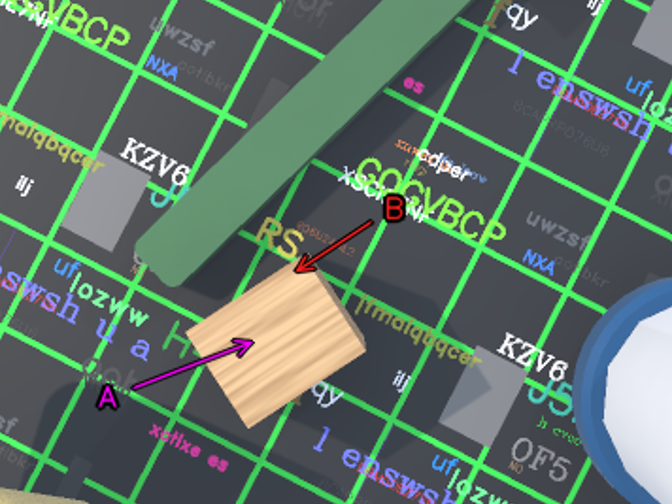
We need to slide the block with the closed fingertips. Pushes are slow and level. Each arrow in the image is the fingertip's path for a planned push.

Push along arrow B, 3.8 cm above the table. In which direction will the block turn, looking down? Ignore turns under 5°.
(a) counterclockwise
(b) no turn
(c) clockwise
a
